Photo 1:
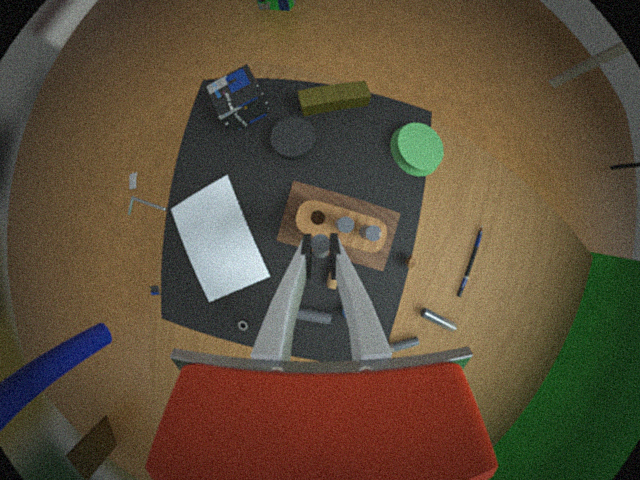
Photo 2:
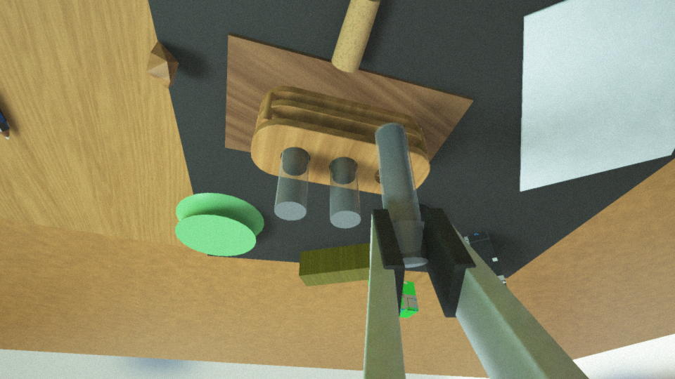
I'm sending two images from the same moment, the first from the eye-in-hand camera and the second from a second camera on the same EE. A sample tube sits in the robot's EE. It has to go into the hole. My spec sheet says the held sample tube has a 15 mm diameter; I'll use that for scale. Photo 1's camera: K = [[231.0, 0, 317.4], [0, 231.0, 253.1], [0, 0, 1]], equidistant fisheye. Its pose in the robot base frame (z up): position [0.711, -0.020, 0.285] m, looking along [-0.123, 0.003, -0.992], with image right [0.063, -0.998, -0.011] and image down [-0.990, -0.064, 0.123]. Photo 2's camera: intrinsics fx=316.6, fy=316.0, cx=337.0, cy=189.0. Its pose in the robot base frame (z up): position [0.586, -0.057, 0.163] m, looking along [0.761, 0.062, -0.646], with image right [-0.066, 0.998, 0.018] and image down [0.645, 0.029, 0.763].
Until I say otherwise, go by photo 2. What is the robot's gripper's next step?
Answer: Tilt the sample tube's rear end 2 degrees right and 11 degrees towards the camera, pivoting on its tip. Move the sample tube 5.1 mm left and 35.3 mm away from the camera. Then push it straight in.
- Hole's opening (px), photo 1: (317, 217)
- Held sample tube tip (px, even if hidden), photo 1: (321, 251)
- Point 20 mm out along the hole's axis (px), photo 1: (317, 216)
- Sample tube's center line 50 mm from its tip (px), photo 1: (320, 245)
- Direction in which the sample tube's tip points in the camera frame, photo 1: [0.03, 0.08, 1.00]
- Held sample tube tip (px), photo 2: (390, 131)
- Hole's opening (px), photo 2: (388, 175)
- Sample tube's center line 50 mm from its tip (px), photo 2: (403, 226)
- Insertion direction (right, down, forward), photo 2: [-0.02, -0.76, 0.65]
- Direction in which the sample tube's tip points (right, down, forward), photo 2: [-0.03, -0.88, 0.48]
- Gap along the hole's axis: 3.0 mm
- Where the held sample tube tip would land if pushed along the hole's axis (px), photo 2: (389, 127)
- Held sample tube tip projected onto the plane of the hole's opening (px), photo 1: (321, 250)
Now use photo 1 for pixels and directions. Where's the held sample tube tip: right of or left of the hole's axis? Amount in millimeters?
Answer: Right, 3.8 mm
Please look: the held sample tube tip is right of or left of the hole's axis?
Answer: Right
